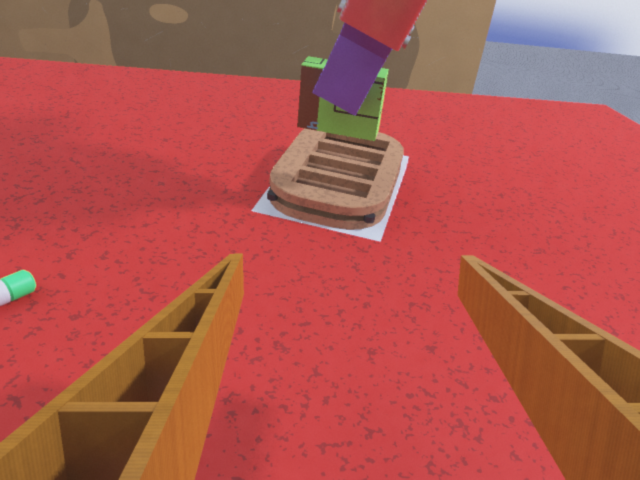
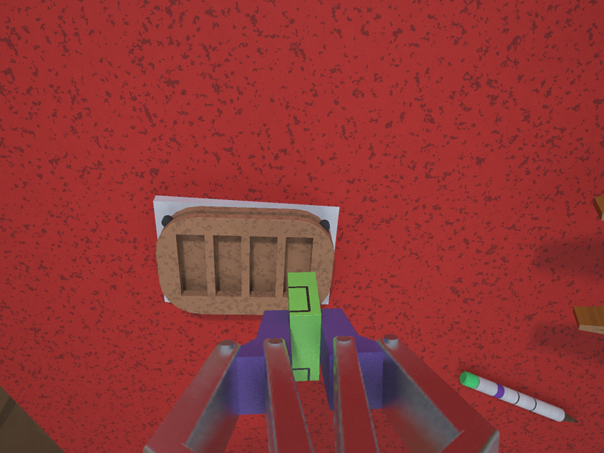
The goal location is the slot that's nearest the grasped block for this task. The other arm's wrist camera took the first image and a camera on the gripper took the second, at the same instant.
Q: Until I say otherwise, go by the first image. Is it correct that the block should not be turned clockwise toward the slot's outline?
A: No

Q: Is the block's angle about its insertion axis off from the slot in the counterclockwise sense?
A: Yes.
